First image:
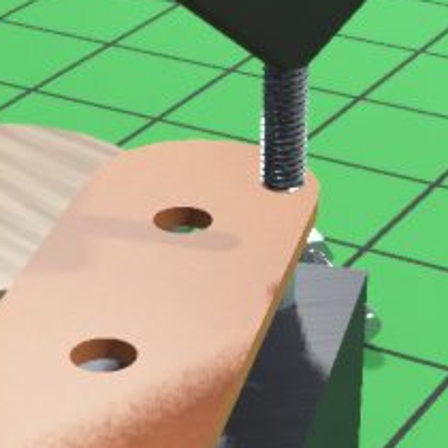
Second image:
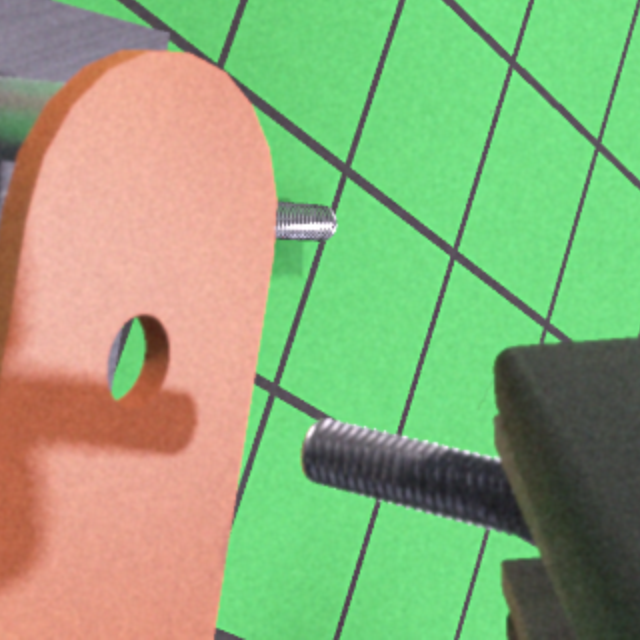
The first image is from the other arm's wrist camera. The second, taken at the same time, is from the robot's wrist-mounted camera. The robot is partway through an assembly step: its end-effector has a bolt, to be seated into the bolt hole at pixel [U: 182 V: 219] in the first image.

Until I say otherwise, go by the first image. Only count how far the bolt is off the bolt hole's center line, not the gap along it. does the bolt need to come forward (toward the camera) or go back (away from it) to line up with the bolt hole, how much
back, 6 mm

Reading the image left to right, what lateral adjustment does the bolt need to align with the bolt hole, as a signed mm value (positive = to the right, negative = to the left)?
-9 mm

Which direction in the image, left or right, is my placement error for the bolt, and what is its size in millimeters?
Right, 9 mm
